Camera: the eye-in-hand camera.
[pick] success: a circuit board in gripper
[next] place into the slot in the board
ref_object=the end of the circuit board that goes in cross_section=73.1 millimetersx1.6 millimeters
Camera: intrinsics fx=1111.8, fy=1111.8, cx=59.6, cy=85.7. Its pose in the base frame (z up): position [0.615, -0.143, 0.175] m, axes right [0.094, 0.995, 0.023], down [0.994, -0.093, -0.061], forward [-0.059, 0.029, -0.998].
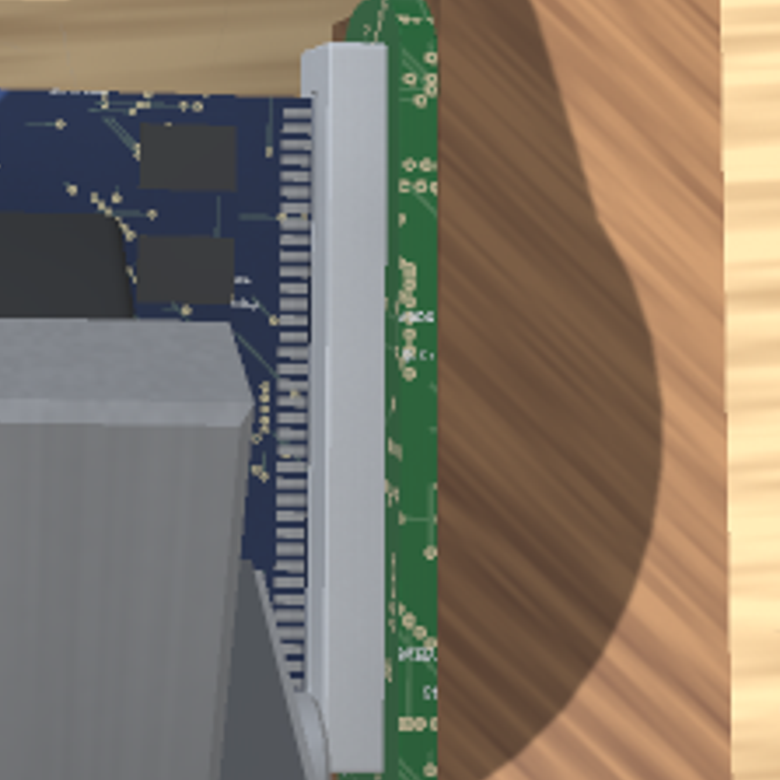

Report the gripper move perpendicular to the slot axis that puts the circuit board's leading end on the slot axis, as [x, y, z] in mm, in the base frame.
[0.0, 0.0, -0.2]

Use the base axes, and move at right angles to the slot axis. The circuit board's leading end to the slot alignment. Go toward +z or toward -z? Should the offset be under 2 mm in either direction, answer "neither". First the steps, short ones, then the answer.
Move toward the bottom of the picture ≈ 0.0 mm, along [0.97, -0.11, 0.20]
Move further from the camera ≈ 0.2 mm, along [0.20, -0.02, -0.98]
z: 0.0 × 0.2 + 0.2 × -0.98 = -0.2 mm
Answer: neither

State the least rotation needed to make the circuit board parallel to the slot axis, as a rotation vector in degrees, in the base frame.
[0, 0, 0]

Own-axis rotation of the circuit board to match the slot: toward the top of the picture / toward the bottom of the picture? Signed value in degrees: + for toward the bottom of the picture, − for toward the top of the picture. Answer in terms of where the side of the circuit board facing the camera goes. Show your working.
Across its leading end, its midline runs from (304, 676) to (312, 109)
Matched to the slot, that would run from (304, 676) to (312, 109)
So it's rolled about 0°
Answer: 0

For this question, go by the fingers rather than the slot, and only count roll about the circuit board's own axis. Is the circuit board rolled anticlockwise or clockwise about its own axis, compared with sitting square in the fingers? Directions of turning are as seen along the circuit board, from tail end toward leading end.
anticlockwise

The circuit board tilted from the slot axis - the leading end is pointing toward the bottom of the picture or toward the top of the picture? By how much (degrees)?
0°

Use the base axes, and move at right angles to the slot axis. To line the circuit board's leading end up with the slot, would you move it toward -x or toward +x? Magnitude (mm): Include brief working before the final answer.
Move toward the bottom of the picture ≈ 0.0 mm, along [0.97, -0.11, 0.20]
Move further from the camera ≈ 0.2 mm, along [0.20, -0.02, -0.98]
x: 0.0 × 0.97 + 0.2 × 0.2 = 0.0 mm
Answer: 0.0 mm

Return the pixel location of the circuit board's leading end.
(308, 388)

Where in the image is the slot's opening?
(311, 388)

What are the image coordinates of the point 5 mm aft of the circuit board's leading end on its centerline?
(268, 387)

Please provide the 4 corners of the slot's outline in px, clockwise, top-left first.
(311, 103), (315, 102), (311, 688), (306, 679)

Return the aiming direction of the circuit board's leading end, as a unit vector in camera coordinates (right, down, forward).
[1.00, 0.03, 0.02]

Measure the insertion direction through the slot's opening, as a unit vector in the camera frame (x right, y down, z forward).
[1.00, 0.02, 0.02]

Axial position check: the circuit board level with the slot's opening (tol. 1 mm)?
yes

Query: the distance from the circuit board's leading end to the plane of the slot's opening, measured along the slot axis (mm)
0.4 mm

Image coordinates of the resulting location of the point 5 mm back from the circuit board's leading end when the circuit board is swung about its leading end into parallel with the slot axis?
(268, 388)

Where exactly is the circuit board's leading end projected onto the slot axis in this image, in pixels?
(308, 388)

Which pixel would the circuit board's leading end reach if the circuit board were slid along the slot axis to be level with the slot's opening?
(311, 388)
